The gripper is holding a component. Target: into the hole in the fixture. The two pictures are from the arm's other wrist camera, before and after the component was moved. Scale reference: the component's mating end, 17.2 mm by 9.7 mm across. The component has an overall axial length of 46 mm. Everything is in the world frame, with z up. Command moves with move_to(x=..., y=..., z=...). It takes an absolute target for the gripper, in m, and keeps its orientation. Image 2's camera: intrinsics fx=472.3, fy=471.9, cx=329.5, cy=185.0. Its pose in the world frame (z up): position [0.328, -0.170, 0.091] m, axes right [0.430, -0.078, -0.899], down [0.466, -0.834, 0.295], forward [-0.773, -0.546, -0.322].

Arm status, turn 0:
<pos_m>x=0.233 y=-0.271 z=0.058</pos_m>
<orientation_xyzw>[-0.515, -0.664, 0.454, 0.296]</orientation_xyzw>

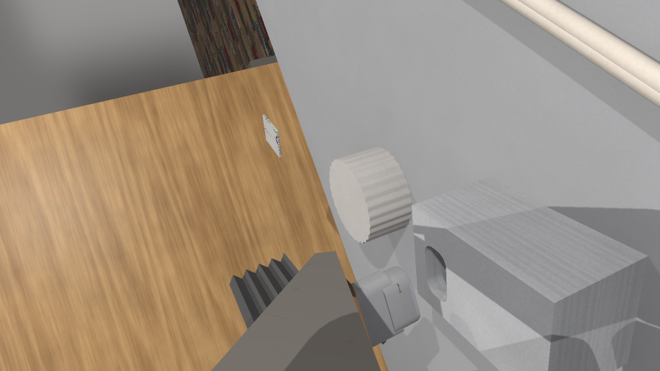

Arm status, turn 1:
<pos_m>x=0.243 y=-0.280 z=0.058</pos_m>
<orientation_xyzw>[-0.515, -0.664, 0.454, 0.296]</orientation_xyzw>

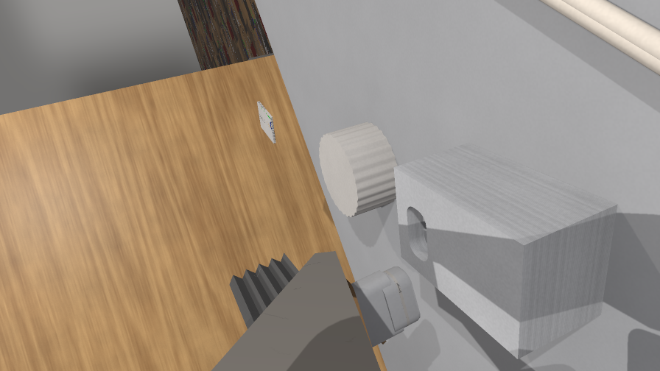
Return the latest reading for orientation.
[-0.515, -0.664, 0.454, 0.296]
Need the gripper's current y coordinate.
-0.280
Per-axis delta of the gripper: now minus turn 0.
x=0.010 y=-0.009 z=0.000
